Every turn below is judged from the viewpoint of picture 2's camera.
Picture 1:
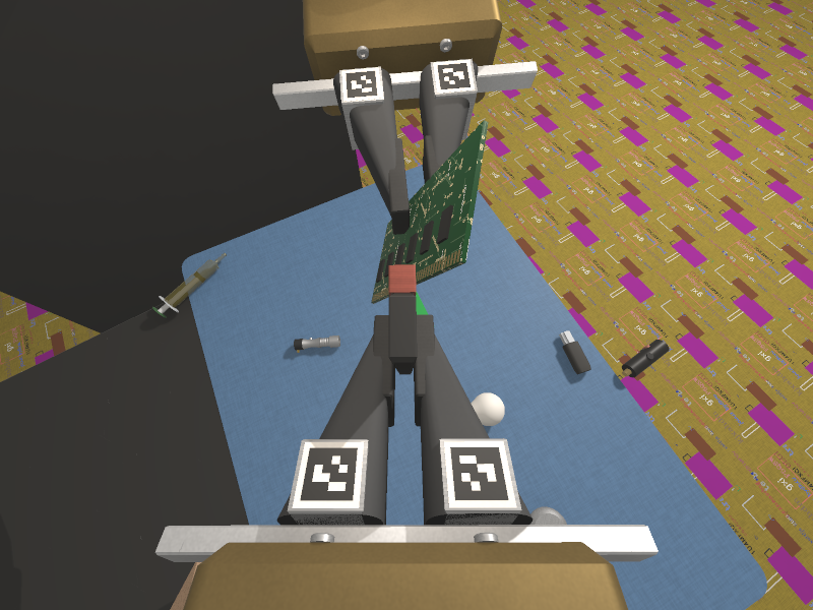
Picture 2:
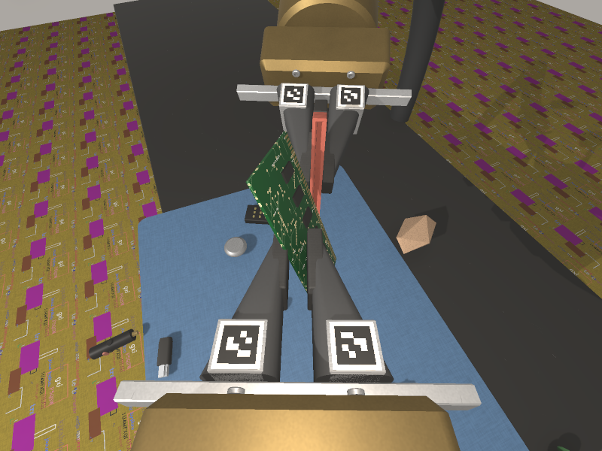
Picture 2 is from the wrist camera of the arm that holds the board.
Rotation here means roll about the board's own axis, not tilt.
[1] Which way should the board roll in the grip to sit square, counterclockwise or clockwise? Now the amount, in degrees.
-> 21° clockwise
